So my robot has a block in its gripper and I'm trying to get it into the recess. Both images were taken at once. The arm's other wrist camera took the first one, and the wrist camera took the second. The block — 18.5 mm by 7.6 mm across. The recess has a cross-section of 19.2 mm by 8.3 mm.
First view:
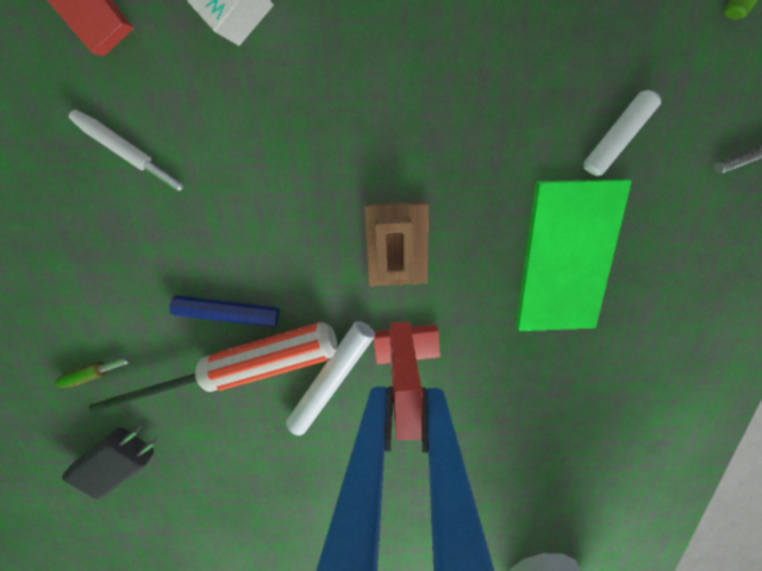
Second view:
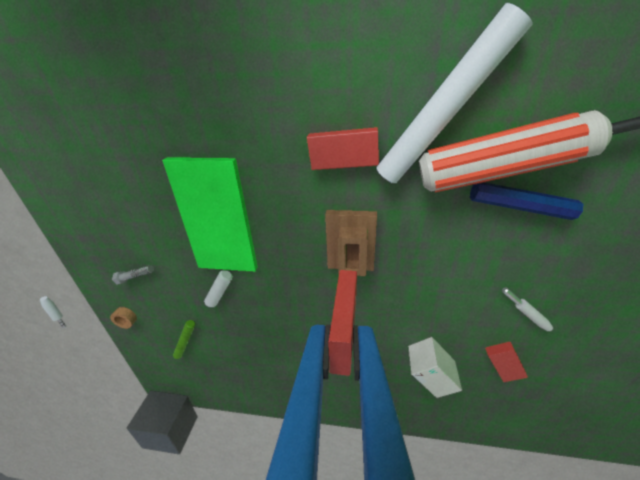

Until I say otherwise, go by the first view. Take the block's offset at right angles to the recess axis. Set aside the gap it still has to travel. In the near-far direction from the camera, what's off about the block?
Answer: It's too far from the camera.

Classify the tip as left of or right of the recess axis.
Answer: left

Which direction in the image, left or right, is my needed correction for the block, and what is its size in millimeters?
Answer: Right, 3 mm

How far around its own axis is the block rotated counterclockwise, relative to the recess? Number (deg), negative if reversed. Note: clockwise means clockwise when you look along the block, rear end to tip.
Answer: -1
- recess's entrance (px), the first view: (395, 252)
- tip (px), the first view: (400, 343)
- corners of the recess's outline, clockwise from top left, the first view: (385, 233), (403, 232), (404, 270), (387, 271)
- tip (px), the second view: (348, 286)
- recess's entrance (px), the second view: (352, 257)
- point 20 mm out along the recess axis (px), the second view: (349, 278)
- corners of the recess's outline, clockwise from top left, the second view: (345, 244), (359, 244), (358, 270), (345, 269)
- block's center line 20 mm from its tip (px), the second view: (344, 321)
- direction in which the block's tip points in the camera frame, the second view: [0.14, -0.55, 0.83]
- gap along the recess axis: 48 mm
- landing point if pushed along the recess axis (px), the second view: (354, 230)
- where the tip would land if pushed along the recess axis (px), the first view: (393, 290)
